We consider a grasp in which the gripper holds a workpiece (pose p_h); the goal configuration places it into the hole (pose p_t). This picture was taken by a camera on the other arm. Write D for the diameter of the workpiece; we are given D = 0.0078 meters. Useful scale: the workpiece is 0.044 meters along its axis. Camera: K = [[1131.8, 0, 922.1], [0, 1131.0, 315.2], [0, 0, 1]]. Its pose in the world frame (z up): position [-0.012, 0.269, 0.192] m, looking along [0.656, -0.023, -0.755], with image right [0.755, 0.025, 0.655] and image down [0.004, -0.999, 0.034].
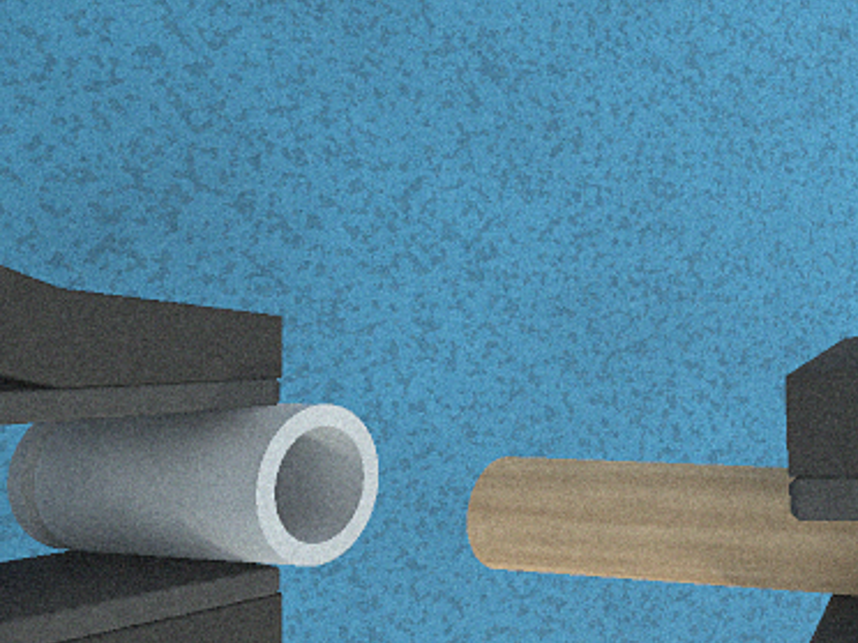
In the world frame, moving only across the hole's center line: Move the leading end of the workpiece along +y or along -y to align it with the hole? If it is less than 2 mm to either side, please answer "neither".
neither
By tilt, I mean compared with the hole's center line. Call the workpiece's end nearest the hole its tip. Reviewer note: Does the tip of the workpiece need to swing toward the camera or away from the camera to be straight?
The tip needs to swing 3° toward the camera.
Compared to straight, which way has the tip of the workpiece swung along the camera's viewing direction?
Away from the camera
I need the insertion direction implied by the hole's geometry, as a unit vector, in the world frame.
[-0.57, -0.03, -0.82]
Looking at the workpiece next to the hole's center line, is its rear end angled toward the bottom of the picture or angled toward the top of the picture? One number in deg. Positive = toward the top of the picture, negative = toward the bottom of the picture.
0
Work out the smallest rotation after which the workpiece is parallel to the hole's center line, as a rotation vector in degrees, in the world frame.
[0, 3, 0]
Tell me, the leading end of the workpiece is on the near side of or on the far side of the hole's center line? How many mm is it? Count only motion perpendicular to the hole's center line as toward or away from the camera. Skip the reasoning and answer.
near side, 11.0 mm
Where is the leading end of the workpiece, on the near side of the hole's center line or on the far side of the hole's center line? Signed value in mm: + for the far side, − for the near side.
-11.0
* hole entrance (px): (321, 484)
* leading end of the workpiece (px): (504, 512)
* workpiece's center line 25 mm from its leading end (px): (837, 531)
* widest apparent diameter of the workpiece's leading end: 113 px
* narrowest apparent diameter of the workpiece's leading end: 70 px
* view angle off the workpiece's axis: 53°
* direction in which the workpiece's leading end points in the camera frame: [-0.96, 0.00, 0.29]
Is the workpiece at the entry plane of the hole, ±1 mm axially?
no
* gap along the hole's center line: 25.4 mm
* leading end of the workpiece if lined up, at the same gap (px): (588, 496)
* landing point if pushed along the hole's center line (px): (209, 497)
